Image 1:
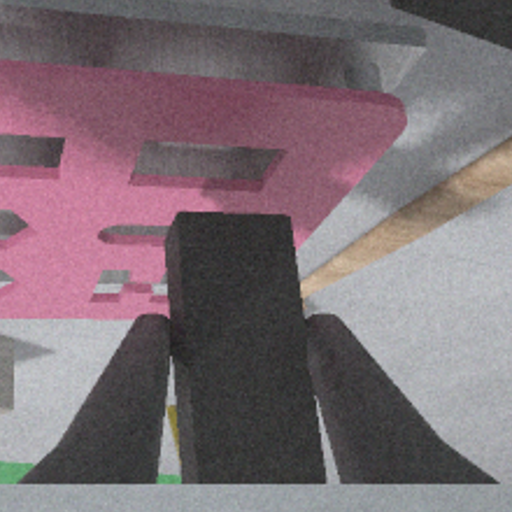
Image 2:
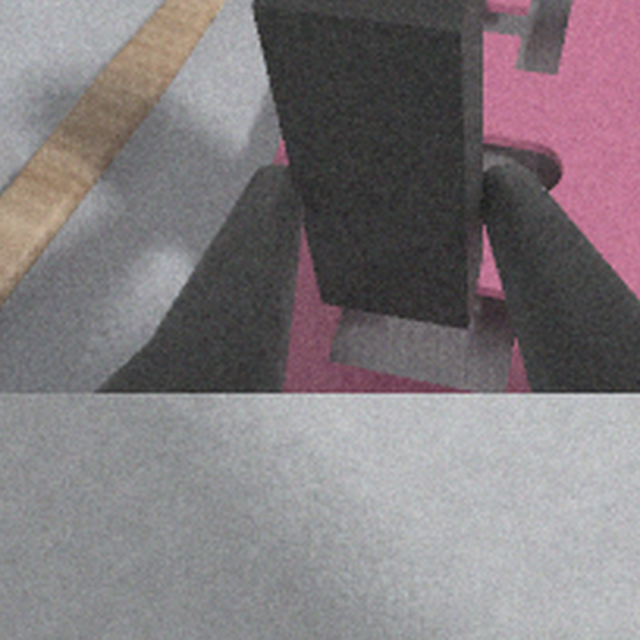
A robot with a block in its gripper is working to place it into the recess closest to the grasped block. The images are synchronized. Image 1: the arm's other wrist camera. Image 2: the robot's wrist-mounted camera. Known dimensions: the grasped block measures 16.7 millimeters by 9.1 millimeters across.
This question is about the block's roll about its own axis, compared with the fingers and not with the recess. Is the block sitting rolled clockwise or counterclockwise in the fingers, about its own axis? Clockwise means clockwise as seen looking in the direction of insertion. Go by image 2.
Clockwise
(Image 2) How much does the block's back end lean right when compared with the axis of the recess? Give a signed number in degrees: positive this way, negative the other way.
-0.6
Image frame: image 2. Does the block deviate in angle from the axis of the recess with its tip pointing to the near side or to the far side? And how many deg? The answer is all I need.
Far side, 1.8°
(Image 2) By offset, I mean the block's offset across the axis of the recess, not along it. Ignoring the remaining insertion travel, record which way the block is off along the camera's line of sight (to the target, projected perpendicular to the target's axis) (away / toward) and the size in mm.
Away, 0.8 mm
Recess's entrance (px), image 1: (206, 168)
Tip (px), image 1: (225, 224)
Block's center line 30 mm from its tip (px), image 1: (247, 428)
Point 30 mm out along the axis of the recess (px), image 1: (222, 364)
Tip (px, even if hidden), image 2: (403, 284)
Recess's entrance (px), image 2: (425, 326)
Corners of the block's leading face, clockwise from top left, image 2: (346, 245), (475, 267), (463, 325), (330, 302)
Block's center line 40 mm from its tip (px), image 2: (378, 67)
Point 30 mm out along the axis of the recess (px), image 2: (415, 184)
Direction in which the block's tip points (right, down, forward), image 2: [0.09, 0.60, 0.79]
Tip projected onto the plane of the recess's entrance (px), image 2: (406, 322)
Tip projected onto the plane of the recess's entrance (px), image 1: (220, 169)
